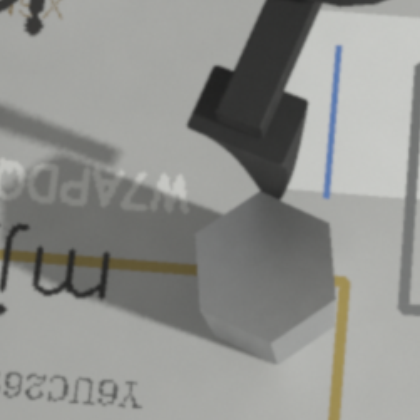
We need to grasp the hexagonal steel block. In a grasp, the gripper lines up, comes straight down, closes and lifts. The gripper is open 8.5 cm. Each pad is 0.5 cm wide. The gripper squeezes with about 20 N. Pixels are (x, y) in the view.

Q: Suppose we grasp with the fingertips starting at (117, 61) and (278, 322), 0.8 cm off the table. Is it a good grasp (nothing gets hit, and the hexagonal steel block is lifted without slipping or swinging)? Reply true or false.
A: false
